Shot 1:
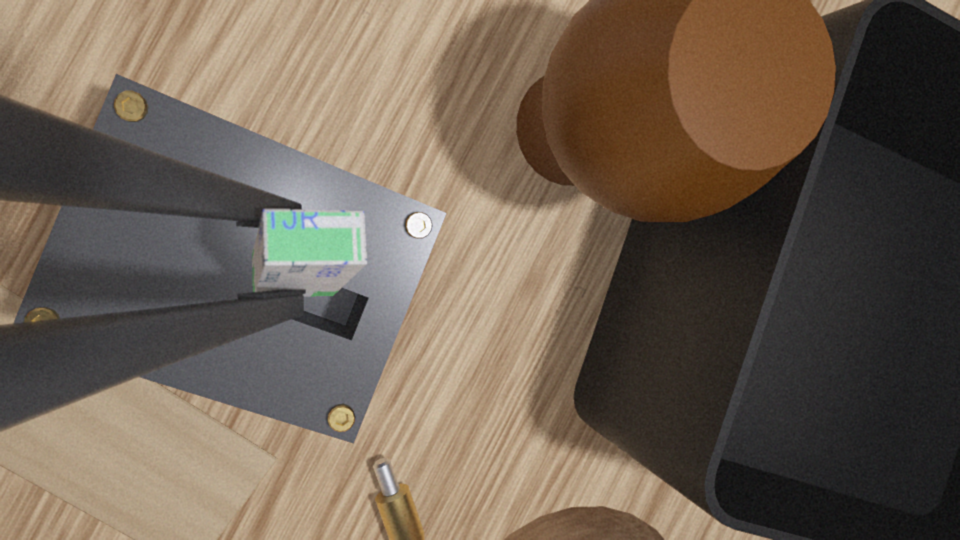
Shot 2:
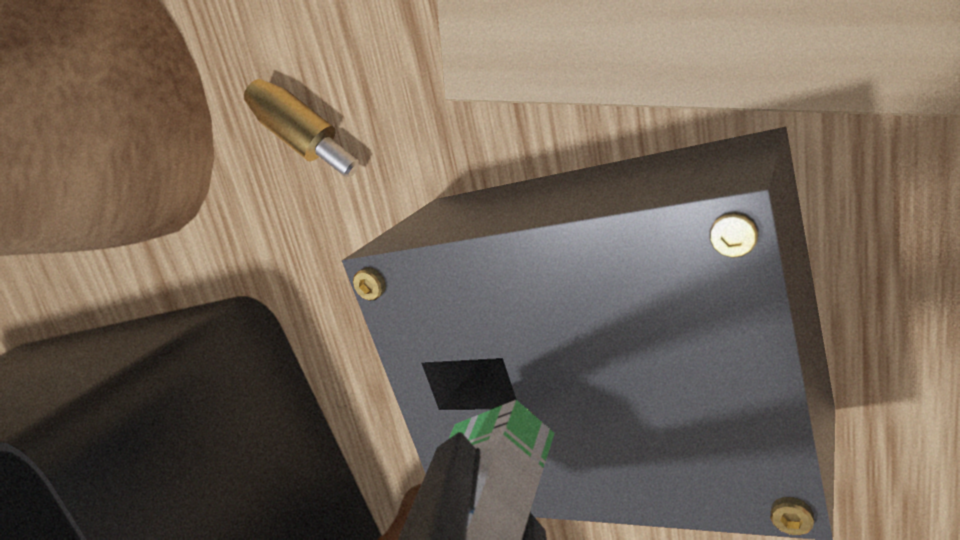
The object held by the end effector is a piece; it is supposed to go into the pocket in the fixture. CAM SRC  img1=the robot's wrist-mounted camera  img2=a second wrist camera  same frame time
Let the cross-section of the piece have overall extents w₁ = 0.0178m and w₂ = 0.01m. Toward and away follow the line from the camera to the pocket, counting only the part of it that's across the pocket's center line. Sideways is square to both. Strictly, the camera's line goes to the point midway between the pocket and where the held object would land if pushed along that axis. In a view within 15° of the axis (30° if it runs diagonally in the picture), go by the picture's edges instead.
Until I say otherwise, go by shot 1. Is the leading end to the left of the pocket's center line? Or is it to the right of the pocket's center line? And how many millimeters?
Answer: left, 7 mm
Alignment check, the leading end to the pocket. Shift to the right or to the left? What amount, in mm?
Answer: right, 7 mm
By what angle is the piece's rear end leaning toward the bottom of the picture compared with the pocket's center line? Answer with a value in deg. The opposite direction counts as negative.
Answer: -15
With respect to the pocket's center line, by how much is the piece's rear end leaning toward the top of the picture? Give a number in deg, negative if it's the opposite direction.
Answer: +15
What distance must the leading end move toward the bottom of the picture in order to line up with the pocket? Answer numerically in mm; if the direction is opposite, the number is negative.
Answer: +8
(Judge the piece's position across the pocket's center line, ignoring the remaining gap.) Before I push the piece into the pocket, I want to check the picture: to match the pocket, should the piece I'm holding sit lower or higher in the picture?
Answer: lower
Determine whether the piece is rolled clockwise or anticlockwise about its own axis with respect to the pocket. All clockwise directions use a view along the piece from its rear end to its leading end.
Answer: anticlockwise
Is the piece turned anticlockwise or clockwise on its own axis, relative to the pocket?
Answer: anticlockwise
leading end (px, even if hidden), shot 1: (292,275)
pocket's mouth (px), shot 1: (323,305)
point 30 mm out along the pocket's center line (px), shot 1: (328,325)
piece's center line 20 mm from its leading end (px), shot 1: (303,258)
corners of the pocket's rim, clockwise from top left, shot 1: (293,269), (369,297), (351,340), (276,313)
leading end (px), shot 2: (503,426)
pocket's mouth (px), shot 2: (469,385)
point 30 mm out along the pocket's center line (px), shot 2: (388,484)
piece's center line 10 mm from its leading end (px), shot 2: (486,472)
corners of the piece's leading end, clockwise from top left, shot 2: (459,423), (516,400), (551,430), (491,449)
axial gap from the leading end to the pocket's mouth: 7 mm
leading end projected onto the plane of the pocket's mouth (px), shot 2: (518,405)
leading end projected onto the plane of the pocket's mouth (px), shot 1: (293,273)
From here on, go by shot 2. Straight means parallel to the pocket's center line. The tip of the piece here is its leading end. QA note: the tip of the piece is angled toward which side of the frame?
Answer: Left
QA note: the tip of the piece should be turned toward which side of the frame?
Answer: Right
